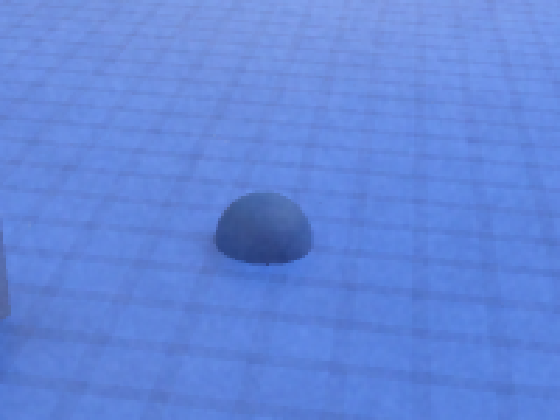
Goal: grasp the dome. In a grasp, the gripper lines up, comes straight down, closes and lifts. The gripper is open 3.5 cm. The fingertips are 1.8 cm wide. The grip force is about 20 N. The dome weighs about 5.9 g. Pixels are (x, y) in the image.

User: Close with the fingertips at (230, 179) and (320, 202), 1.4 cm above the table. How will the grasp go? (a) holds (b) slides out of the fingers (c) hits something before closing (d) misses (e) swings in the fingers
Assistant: b
